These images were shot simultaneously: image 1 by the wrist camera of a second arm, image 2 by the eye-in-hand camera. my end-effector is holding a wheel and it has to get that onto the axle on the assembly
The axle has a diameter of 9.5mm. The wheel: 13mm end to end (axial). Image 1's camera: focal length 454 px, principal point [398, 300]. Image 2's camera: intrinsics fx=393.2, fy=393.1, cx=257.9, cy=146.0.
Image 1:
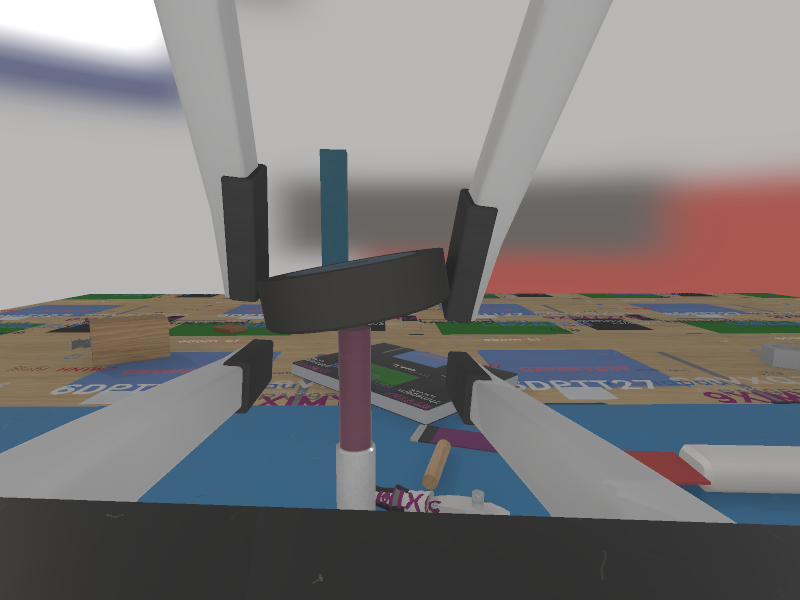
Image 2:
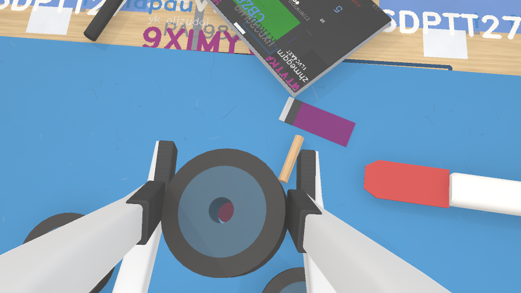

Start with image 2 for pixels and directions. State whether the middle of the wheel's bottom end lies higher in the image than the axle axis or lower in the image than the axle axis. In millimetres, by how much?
lower, 2 mm
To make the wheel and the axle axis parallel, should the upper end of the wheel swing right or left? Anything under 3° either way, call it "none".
right
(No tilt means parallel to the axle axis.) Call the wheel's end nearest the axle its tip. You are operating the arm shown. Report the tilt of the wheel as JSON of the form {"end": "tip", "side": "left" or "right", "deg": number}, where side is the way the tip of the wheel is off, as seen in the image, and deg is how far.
{"end": "tip", "side": "right", "deg": 10}
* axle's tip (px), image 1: [354, 327]
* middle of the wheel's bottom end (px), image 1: [359, 310]
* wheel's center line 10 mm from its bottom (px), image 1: [353, 275]
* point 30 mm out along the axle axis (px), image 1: [353, 222]
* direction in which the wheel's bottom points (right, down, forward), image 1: [0.17, 0.98, 0.14]
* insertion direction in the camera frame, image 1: [0.00, 0.99, 0.13]
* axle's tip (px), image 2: [227, 211]
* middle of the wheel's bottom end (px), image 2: [229, 214]
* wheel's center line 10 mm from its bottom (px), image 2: [223, 211]
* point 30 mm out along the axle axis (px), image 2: [220, 201]
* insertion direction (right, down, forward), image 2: [0.02, 0.29, 0.96]
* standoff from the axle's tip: 5 mm
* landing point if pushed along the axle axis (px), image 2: [230, 216]
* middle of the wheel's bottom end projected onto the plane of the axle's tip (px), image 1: [359, 328]
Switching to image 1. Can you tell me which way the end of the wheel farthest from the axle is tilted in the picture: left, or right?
Left
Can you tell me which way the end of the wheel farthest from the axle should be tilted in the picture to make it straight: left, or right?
Right
